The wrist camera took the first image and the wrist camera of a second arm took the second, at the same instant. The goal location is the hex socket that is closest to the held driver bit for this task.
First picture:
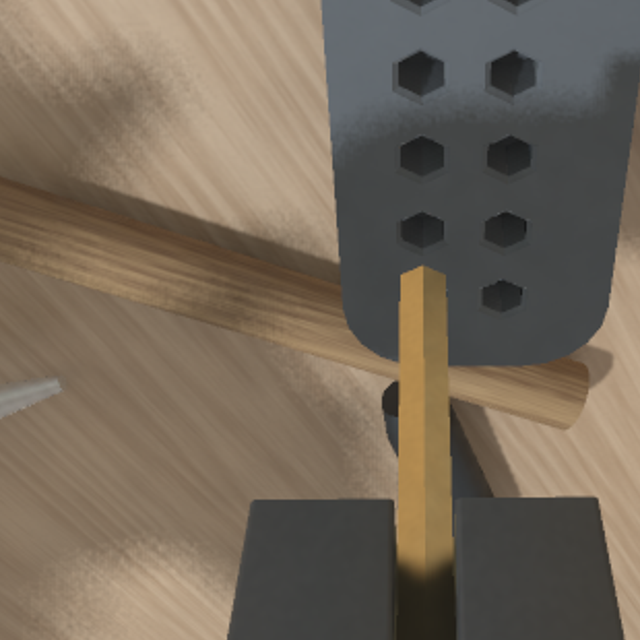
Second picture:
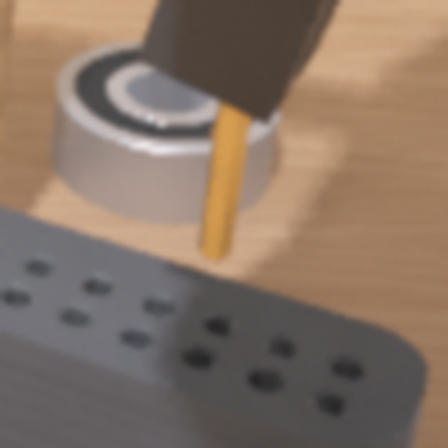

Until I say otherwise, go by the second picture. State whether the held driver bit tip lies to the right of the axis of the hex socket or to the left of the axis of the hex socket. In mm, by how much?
0.0 mm
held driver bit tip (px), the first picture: [423, 282]
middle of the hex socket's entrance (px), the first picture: [422, 159]
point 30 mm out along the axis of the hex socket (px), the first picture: [423, 387]
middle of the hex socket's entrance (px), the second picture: [199, 357]
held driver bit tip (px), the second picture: [214, 252]
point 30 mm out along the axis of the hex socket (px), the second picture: [225, 173]
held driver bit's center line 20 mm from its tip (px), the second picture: [232, 124]
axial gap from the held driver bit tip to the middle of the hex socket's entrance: 17.5 mm
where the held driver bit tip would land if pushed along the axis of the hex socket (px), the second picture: [199, 357]
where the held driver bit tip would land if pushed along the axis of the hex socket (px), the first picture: [422, 159]
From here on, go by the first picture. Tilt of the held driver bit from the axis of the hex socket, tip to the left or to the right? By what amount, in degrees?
0°
